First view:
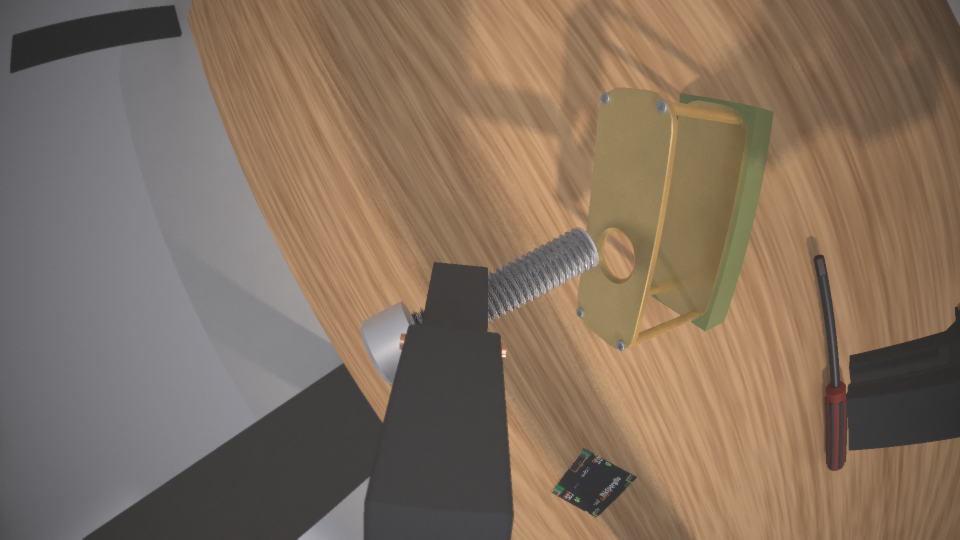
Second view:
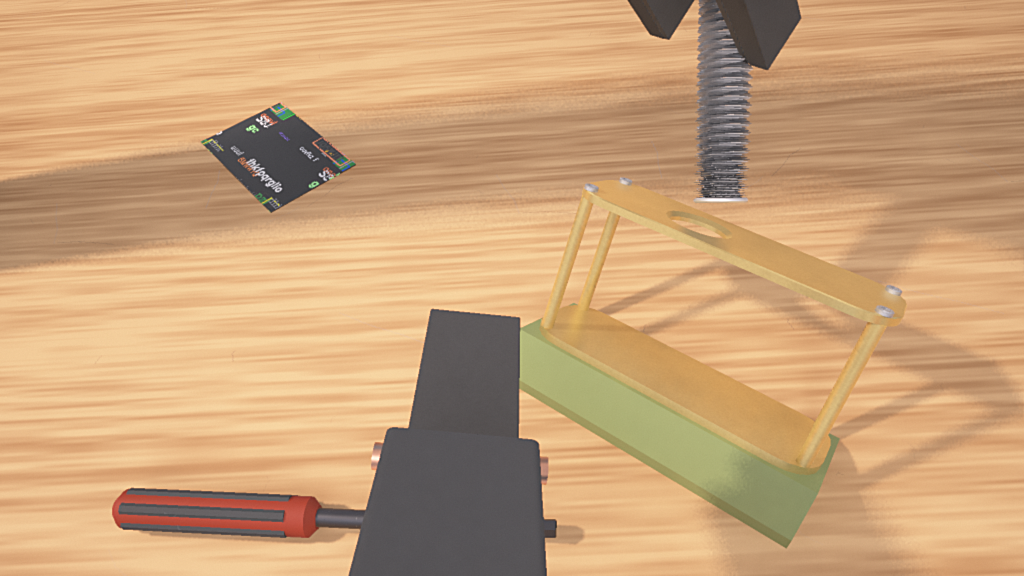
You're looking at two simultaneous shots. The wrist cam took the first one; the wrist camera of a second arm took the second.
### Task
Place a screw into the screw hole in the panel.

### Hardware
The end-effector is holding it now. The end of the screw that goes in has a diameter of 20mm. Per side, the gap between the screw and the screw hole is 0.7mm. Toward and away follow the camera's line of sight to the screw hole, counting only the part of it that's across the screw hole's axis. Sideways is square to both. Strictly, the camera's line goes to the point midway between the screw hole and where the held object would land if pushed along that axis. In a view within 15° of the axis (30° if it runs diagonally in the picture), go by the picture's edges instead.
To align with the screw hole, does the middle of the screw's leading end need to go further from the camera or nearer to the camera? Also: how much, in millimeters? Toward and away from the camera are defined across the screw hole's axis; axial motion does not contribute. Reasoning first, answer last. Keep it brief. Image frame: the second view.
The second view: tip at [720, 202], screw hole at [699, 224]
The first view: tip at [587, 246], screw hole at [614, 255]
Let g be the gap along the axis, d the offset away from the second view's camera, and s the offset to the right in the second view
s ≈ 4.1 mm
In the second view it looks 9.9 mm out along the axis: 0.97 g + 0.23 d = 9.9
In the first view it looks 11.2 mm out along the axis: 0.74 g + 0.64 d - 0.2 s = 11.2
Solving: g = 7.9 mm, d = 9.6 mm
Final answer: 9.6 mm nearer

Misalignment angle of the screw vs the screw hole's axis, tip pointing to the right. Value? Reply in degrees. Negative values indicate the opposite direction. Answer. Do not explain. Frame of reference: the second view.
20

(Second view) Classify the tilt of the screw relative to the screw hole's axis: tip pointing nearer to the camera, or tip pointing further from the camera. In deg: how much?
12° nearer
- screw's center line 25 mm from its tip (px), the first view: [538, 271]
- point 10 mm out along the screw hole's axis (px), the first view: [598, 259]
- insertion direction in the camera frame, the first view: [0.90, -0.18, 0.39]
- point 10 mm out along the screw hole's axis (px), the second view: [709, 198]
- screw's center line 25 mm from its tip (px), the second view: [722, 133]
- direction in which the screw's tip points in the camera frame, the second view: [0.00, 0.99, 0.11]
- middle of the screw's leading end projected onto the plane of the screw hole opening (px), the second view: [712, 222]
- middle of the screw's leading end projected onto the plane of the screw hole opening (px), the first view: [600, 243]

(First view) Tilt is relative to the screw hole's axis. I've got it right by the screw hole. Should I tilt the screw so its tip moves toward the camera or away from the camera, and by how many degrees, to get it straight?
Tip away from the camera, 17°

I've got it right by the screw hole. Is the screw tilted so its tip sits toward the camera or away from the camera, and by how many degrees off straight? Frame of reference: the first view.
Tip toward the camera, 17°
